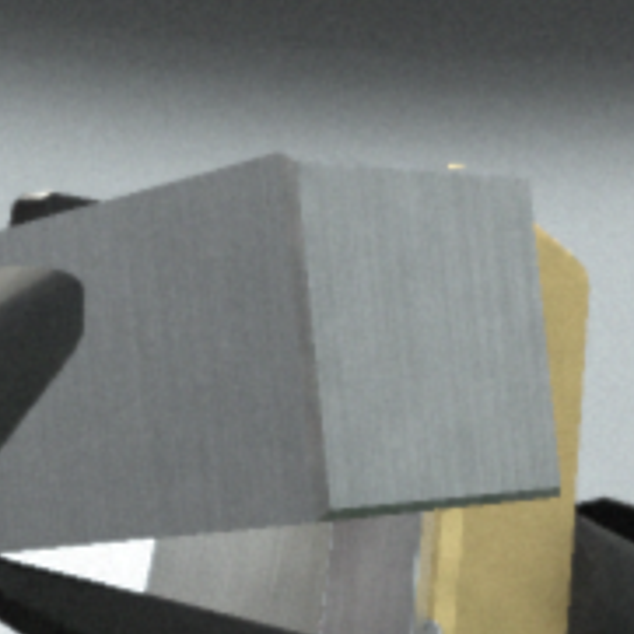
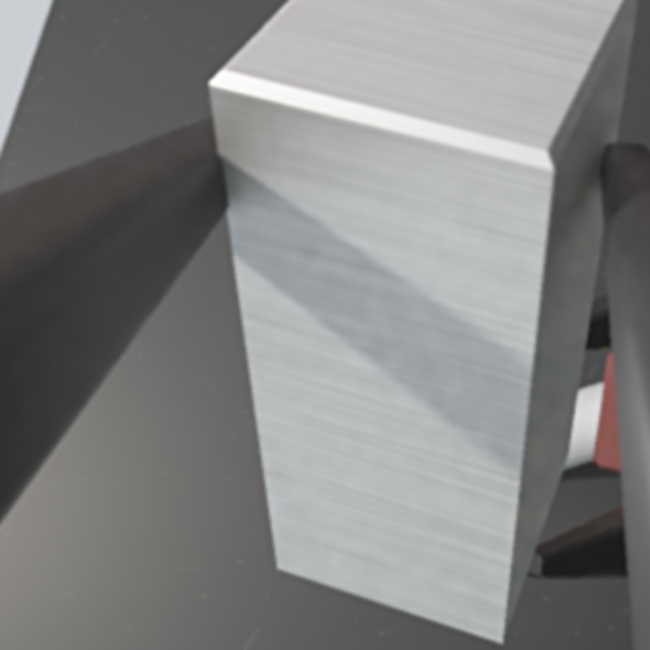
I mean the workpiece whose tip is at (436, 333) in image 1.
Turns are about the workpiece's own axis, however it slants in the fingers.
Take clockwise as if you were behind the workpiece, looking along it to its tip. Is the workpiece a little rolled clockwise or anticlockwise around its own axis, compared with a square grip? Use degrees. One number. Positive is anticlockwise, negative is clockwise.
-14
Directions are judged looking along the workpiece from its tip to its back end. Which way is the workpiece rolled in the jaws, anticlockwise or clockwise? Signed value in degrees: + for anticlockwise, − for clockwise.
14
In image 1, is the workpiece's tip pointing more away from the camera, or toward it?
toward
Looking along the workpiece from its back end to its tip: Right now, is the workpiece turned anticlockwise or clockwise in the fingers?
clockwise
